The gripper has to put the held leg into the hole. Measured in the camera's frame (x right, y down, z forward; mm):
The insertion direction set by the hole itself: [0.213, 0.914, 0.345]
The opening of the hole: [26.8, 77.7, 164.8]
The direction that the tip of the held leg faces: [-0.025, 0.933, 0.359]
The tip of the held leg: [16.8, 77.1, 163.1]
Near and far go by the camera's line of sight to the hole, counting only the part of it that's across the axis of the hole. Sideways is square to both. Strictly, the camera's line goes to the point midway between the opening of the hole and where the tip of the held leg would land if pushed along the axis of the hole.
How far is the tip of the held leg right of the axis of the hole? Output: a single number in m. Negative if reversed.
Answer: -0.0095

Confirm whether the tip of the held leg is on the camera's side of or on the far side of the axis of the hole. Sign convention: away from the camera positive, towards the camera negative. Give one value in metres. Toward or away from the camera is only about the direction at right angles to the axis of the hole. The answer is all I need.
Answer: -0.0009

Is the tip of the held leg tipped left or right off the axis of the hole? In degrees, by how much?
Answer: 14° left

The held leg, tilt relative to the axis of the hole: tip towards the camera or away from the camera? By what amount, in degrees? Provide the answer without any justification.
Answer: 1° away
